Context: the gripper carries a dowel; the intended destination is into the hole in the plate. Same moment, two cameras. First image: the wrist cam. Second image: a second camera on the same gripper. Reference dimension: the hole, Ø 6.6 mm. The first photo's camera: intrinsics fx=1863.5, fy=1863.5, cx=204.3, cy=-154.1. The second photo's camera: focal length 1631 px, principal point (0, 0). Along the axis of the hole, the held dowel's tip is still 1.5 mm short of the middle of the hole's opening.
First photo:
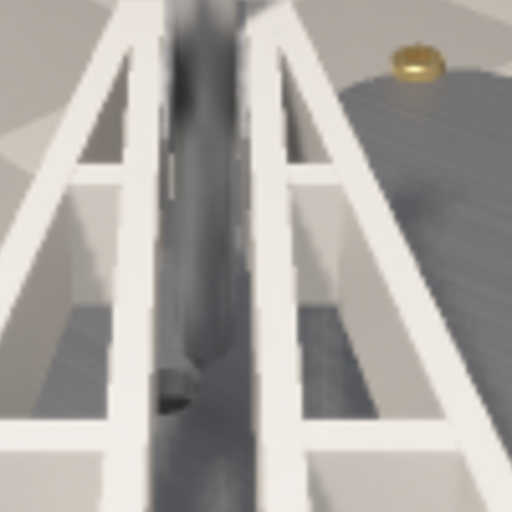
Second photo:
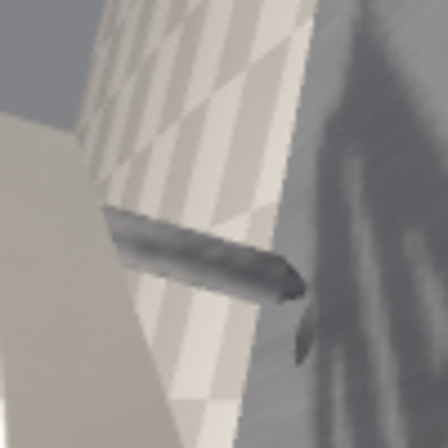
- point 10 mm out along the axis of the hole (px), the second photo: (211, 306)
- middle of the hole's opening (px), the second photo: (305, 333)
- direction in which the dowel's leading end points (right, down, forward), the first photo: [0.00, 0.89, 0.46]
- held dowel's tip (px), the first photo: (204, 365)
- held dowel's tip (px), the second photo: (304, 289)
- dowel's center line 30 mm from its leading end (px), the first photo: (204, 102)
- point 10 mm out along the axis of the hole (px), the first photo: (155, 301)
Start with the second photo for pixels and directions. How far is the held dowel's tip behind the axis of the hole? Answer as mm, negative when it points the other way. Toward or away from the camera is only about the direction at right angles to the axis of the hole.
-0.9
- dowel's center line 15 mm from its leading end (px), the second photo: (166, 250)
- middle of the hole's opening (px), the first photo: (163, 391)
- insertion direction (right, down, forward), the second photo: [0.96, 0.28, 0.03]
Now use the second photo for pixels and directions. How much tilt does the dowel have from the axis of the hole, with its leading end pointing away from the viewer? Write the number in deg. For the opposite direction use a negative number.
+7
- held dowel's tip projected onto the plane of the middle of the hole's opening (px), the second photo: (317, 293)
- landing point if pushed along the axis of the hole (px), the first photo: (205, 378)
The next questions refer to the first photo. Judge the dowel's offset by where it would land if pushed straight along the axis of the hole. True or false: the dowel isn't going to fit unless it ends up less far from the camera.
True
